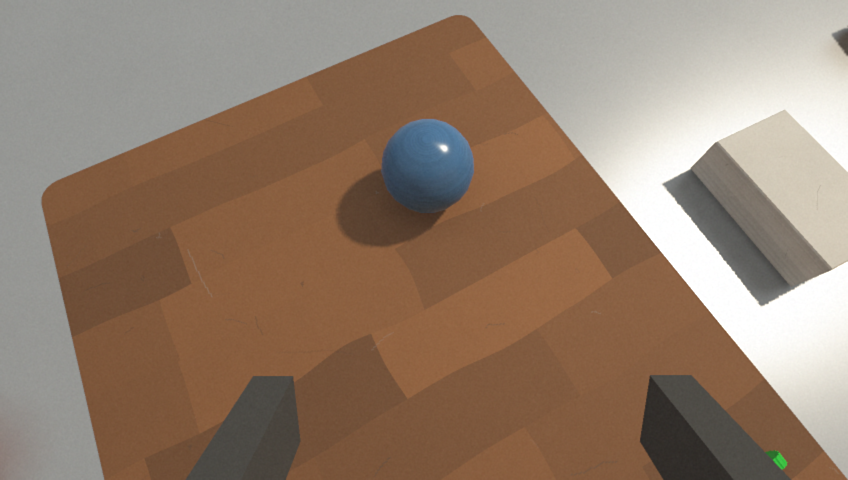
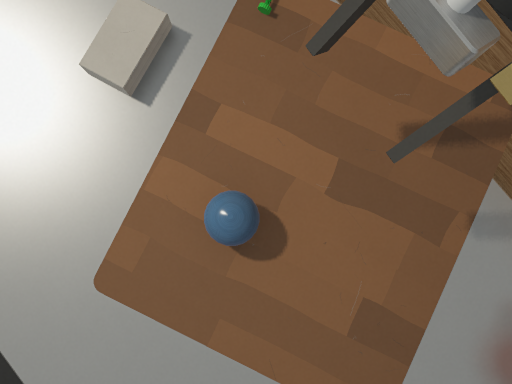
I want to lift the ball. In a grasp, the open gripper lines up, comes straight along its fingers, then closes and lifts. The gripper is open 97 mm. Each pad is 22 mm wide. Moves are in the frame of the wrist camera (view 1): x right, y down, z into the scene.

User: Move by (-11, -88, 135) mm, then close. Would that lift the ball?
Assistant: Yes.
